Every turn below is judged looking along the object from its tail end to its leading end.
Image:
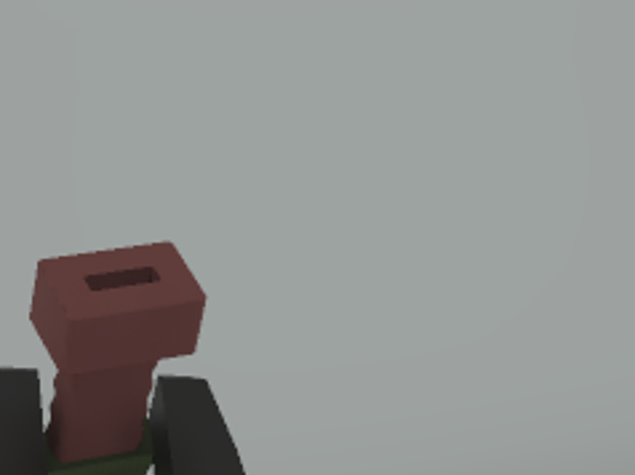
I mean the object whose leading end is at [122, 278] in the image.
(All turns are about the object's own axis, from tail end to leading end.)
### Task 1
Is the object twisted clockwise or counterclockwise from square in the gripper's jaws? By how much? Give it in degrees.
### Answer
clockwise, 17°
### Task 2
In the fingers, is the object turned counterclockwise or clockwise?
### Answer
clockwise
